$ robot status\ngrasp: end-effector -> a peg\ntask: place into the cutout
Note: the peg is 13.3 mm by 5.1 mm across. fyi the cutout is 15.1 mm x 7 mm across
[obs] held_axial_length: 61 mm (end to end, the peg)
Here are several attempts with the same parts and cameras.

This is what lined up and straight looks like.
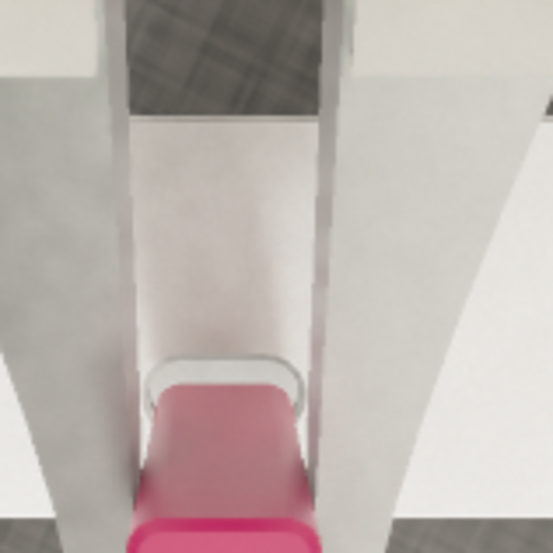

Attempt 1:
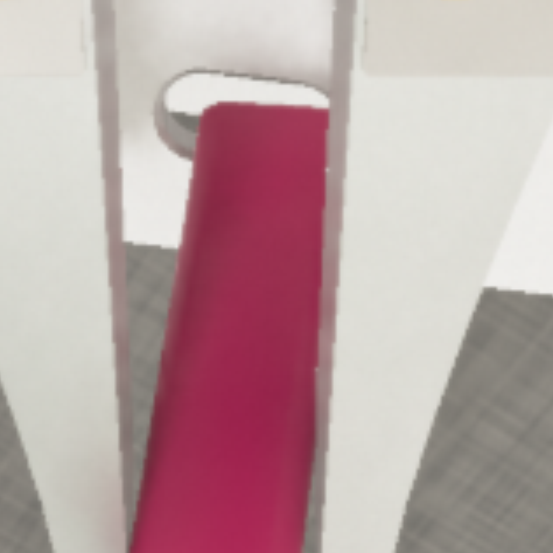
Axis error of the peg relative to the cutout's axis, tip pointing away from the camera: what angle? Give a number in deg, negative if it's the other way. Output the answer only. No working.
-27
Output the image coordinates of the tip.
[278, 117]
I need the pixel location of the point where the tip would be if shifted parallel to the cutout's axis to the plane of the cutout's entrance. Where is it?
[278, 111]

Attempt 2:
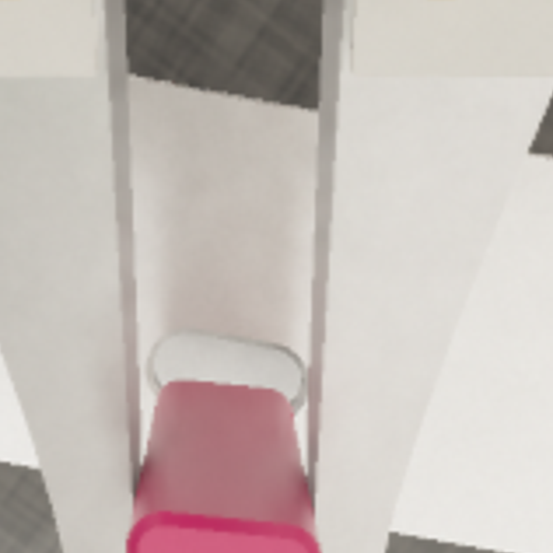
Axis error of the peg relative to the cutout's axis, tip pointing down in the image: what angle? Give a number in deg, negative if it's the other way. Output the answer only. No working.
0
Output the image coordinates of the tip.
[224, 408]
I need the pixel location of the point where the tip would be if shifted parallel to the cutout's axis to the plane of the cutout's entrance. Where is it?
[224, 396]

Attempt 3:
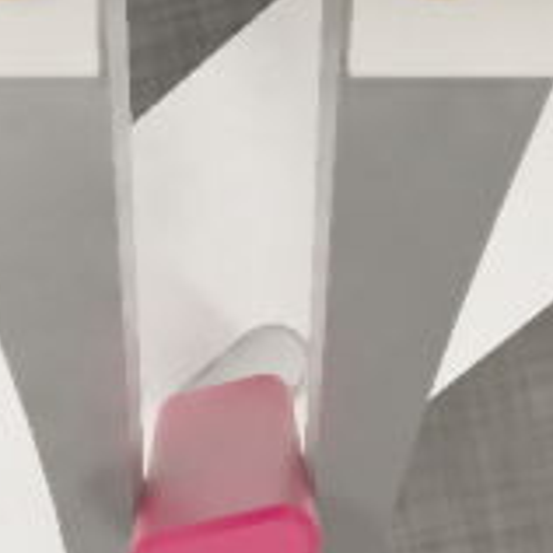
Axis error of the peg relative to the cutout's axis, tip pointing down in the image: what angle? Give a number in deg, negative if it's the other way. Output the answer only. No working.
0
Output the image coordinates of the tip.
[224, 408]
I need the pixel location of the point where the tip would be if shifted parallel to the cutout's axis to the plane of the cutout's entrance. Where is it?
[224, 398]

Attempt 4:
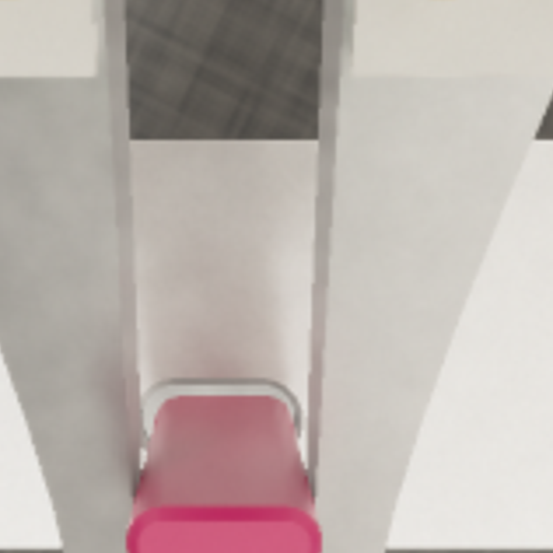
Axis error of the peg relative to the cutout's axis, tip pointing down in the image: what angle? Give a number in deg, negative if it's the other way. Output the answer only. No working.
0
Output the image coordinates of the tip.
[223, 420]
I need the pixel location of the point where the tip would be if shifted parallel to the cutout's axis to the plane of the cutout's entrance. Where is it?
[223, 419]

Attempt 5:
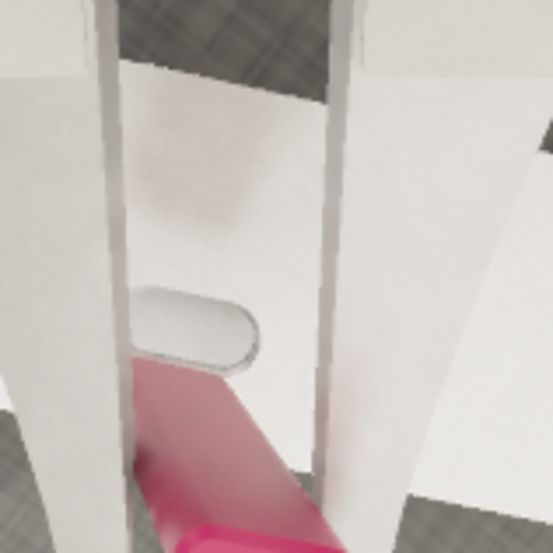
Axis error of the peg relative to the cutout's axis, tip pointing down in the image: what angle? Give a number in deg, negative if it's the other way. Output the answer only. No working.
-3
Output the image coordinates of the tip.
[164, 388]
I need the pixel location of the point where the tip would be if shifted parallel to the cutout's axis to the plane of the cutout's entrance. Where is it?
[171, 348]

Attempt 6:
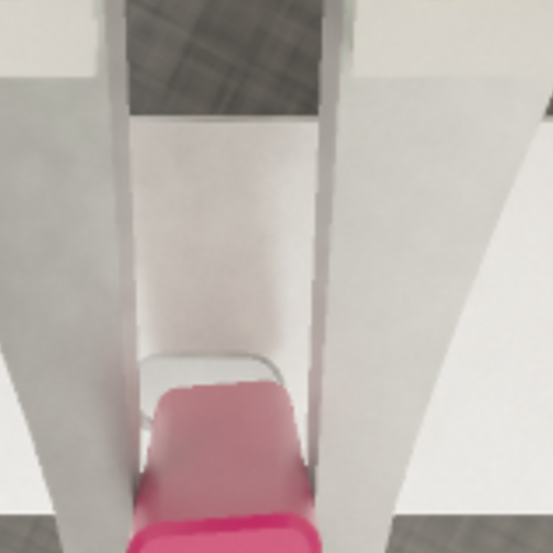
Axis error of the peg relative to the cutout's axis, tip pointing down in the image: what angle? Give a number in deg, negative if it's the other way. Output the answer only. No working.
0
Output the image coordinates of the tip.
[223, 408]
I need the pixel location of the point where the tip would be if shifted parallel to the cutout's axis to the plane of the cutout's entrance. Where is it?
[223, 393]

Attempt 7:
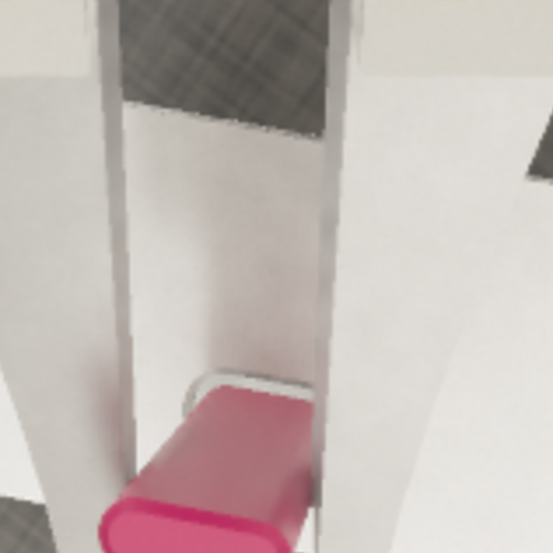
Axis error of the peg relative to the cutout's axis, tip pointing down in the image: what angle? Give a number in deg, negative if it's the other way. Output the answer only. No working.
0
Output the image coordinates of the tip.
[268, 418]
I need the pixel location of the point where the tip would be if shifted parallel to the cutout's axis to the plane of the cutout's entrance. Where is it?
[269, 416]
